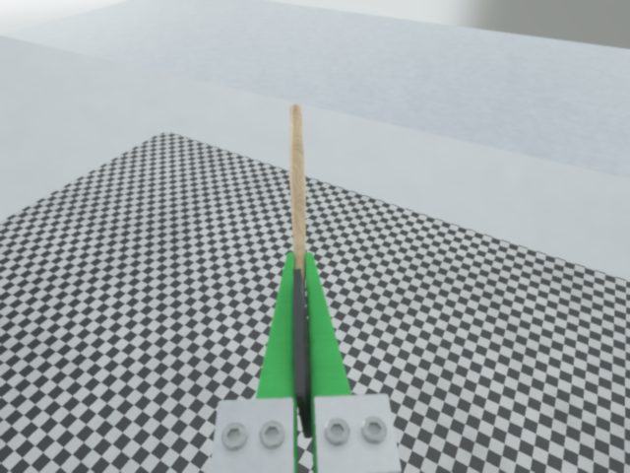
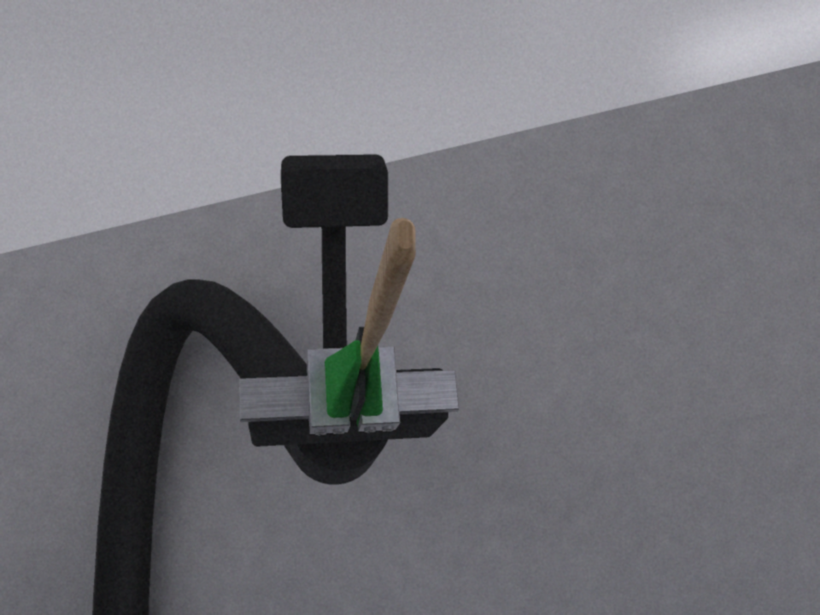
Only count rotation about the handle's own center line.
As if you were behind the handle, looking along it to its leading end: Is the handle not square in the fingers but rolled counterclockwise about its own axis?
yes
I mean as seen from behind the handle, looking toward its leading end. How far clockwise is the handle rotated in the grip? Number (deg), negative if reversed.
-4
